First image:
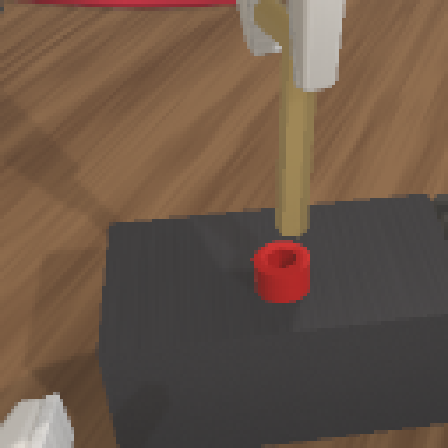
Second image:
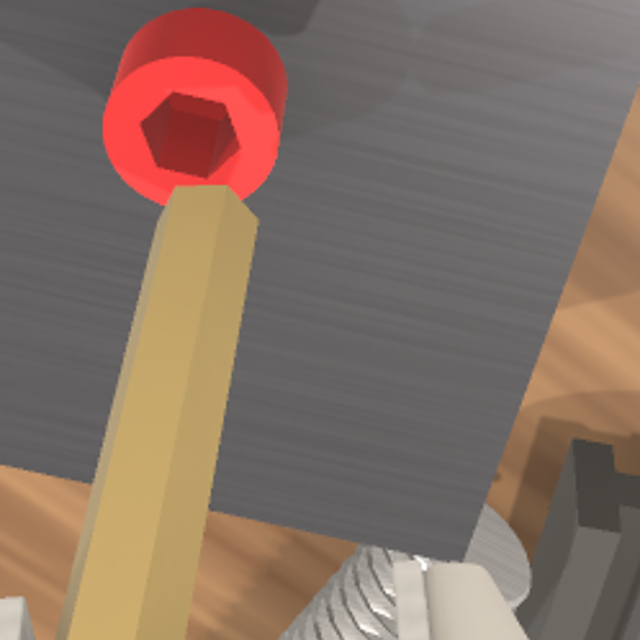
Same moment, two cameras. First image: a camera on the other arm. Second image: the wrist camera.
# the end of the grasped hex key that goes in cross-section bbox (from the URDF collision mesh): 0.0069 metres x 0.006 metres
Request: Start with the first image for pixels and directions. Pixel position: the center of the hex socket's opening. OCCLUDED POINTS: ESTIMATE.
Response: (281, 258)
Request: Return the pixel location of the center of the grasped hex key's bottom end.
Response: (291, 229)
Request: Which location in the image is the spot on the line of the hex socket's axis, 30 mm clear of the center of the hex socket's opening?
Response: (273, 136)
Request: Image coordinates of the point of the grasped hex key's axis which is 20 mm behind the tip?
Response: (295, 148)
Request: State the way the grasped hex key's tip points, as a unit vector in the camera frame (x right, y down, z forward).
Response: [-0.07, 0.82, 0.56]
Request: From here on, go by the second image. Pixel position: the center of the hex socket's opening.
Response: (190, 135)
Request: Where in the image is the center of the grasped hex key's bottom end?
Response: (208, 218)
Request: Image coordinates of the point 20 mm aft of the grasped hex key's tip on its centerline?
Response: (165, 421)
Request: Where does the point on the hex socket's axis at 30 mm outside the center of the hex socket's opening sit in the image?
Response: (125, 403)
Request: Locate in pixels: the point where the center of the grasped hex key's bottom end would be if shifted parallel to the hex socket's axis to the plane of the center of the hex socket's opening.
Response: (217, 175)
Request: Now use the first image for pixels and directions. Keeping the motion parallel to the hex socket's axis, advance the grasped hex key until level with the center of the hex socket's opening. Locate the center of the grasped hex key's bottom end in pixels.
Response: (292, 250)
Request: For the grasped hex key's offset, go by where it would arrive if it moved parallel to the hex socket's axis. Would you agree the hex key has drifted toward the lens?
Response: No
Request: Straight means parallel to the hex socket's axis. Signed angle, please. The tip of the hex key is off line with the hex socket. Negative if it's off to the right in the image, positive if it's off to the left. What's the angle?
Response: 5°
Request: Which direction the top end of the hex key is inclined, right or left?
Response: It is inclined to the right.
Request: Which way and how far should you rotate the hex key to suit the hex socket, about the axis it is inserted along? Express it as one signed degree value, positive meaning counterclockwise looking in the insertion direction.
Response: -19°
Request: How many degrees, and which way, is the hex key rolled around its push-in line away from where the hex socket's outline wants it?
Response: 19° counterclockwise.
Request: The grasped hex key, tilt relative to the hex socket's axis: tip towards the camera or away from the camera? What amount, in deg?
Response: 0°
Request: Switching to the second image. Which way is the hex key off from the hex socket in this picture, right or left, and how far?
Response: Right, 2.4 mm
